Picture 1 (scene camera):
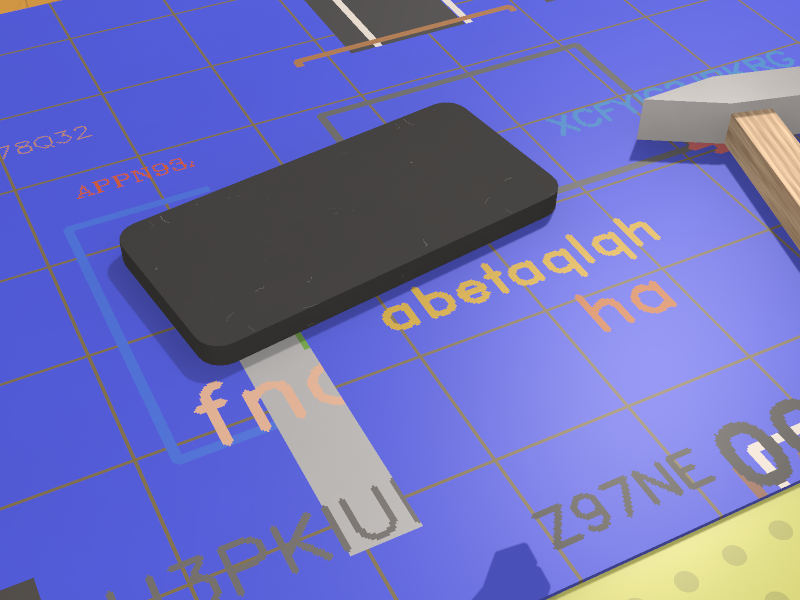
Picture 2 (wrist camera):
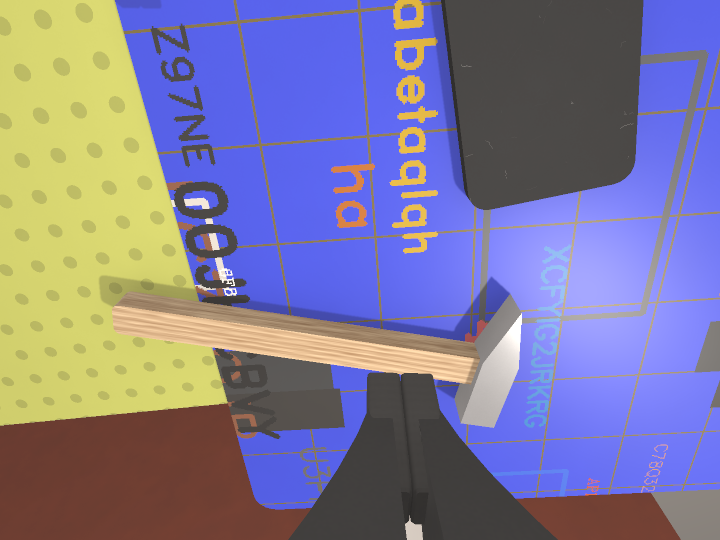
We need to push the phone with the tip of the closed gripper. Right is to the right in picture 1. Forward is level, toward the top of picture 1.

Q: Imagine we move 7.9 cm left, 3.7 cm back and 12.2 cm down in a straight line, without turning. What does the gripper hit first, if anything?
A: Nothing
